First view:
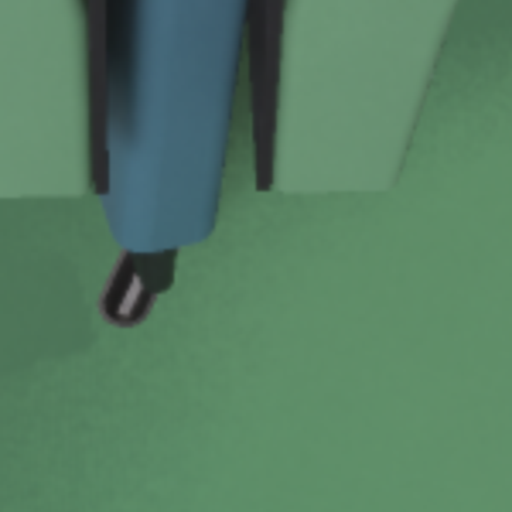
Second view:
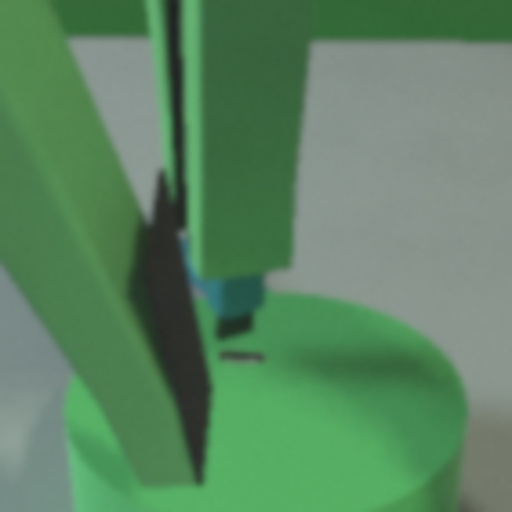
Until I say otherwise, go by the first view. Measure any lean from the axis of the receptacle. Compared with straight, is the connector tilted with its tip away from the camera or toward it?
It's tilted with its tip toward the camera.
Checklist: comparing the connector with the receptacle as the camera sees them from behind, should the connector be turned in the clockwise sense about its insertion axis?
Yes
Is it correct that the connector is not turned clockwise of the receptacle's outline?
Yes
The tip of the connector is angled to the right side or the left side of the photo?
It is angled to the left side.
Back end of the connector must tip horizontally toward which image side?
Left
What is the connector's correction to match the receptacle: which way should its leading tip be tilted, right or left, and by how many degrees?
Right, 3.5 degrees
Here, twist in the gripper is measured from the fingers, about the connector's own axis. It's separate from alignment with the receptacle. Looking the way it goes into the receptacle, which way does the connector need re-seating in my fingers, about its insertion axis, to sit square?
Clockwise
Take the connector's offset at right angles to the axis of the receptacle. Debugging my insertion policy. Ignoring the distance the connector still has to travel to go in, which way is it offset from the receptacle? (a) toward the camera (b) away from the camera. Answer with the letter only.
a
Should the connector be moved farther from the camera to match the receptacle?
Yes
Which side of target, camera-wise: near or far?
Near.
